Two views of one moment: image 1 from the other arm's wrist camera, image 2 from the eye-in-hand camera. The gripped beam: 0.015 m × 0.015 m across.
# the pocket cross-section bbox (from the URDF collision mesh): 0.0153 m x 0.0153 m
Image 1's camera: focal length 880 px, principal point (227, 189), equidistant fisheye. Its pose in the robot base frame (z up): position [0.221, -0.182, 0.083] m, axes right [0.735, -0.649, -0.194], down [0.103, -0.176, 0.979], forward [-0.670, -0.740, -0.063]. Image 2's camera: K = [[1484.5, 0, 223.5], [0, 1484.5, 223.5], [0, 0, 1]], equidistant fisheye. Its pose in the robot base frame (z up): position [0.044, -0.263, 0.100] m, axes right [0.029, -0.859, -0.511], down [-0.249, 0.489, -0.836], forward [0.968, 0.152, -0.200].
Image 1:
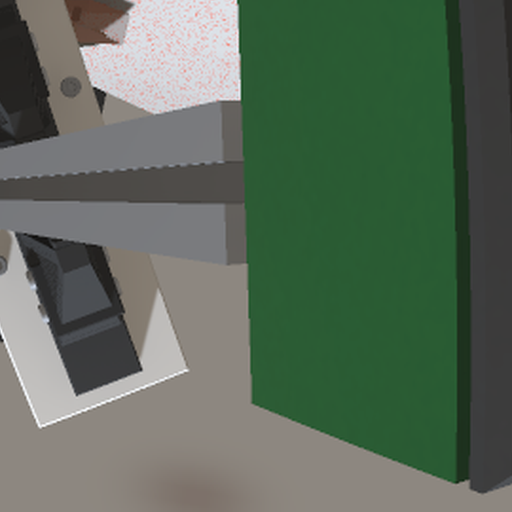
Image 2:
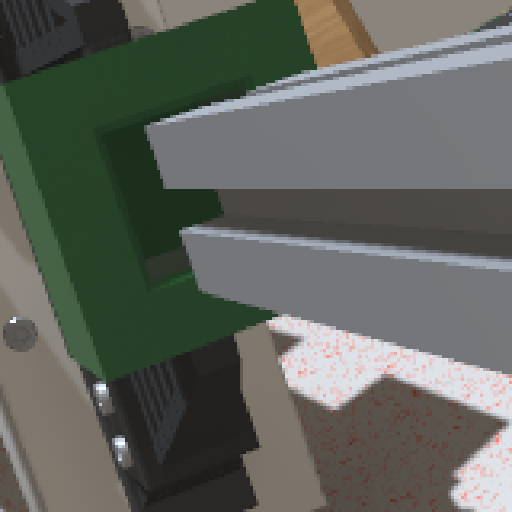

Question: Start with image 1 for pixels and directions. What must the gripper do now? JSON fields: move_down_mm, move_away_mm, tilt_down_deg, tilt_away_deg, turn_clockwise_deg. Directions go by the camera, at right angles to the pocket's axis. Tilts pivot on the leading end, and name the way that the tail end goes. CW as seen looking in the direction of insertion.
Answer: {"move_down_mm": 0.0, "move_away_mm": 0.0, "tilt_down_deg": 0, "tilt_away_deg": 0, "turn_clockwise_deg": 0}
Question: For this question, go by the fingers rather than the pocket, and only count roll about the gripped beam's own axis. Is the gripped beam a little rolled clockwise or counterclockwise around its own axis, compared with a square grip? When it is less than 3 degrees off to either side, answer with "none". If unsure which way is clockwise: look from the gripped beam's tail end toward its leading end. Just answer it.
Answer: counterclockwise
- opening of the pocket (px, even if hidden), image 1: (419, 175)
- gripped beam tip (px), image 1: (294, 180)
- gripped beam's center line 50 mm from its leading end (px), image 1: (112, 185)
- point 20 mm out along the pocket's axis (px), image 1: (285, 180)
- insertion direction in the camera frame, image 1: [0.46, -0.01, -0.89]
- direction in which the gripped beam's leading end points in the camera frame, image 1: [0.46, -0.01, -0.89]
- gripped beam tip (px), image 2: (252, 181)
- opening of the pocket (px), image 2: (200, 182)
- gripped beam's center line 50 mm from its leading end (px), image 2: (504, 177)
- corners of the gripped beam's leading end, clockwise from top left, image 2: (144, 126), (302, 72), (355, 233), (200, 291)
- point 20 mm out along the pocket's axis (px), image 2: (257, 181)
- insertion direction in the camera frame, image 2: [-0.26, -0.02, 0.97]
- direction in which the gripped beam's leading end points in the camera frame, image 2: [-0.26, -0.02, 0.97]
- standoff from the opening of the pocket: 18.4 mm
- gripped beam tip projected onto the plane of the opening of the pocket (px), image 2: (200, 182)
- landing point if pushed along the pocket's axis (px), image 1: (419, 175)
